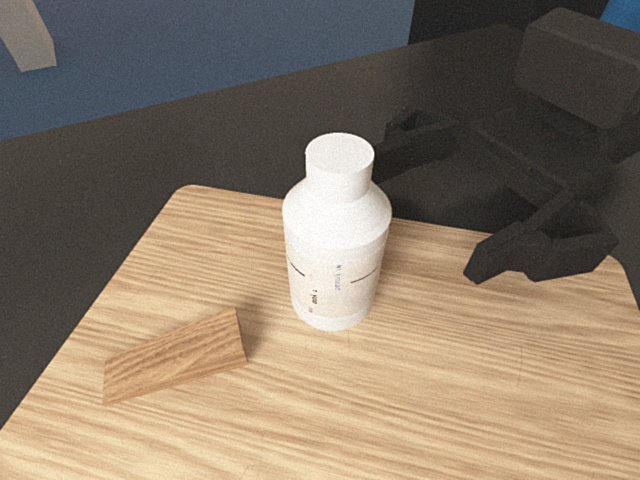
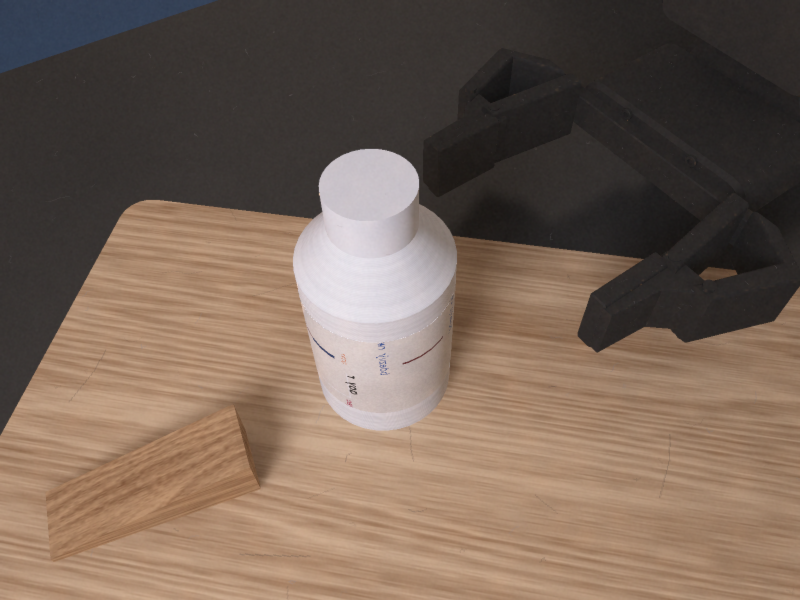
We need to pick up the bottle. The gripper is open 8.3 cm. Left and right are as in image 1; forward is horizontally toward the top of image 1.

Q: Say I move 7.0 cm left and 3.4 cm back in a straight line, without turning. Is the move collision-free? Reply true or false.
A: true
